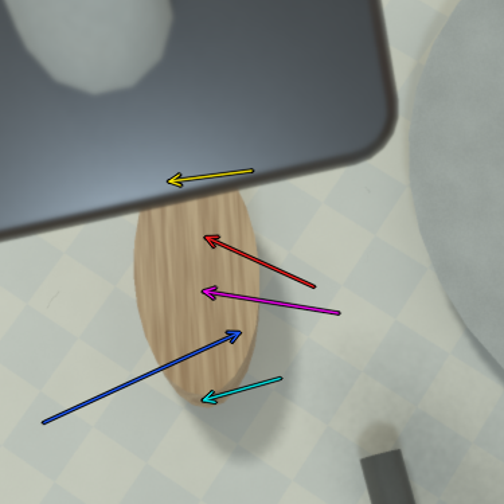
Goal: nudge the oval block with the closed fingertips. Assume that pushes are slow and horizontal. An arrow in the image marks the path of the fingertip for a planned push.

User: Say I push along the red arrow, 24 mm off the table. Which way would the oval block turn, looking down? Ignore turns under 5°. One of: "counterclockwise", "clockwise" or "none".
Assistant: counterclockwise
